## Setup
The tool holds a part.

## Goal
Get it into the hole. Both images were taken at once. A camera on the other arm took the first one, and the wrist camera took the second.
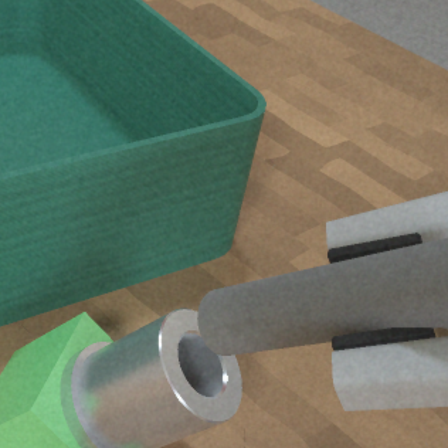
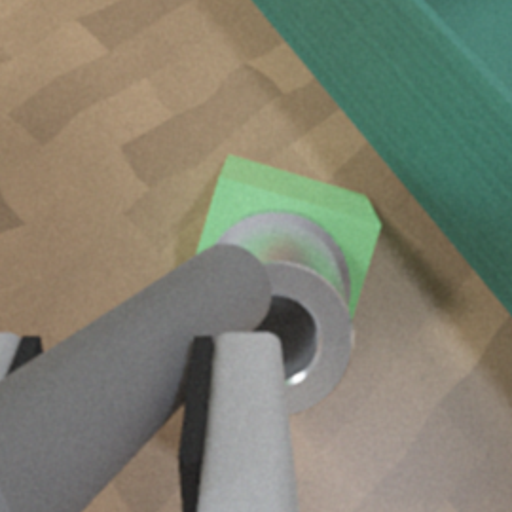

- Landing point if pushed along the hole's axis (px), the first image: [151, 355]
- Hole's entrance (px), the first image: [202, 364]
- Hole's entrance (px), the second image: [275, 339]
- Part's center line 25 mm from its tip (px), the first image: [310, 306]
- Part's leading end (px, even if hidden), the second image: [232, 285]
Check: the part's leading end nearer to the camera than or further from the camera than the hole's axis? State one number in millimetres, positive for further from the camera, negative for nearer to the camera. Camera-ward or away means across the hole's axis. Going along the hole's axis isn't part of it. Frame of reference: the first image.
-15.9
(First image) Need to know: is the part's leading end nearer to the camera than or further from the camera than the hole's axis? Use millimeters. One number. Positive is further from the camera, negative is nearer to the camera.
-15.9
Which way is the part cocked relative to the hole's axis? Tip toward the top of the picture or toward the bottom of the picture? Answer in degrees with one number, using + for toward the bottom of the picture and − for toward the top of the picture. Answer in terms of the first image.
-11
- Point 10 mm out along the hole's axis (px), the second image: [274, 364]
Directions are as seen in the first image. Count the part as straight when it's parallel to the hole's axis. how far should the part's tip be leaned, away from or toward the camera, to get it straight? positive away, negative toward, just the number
-13°
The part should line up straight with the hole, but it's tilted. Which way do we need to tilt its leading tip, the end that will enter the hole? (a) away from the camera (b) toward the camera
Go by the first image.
b
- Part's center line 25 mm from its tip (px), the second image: [160, 345]
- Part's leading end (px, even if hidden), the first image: [216, 323]
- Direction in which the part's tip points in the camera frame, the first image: [-0.57, 0.17, 0.80]
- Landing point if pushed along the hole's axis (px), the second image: [238, 250]
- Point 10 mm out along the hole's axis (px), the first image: [236, 348]
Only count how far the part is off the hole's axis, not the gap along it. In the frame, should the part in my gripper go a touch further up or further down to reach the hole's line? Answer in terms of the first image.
down
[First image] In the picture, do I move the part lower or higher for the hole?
Move it lower in the picture.
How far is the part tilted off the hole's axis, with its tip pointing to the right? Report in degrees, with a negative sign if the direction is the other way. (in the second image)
17
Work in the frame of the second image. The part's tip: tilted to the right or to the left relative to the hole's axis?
Right
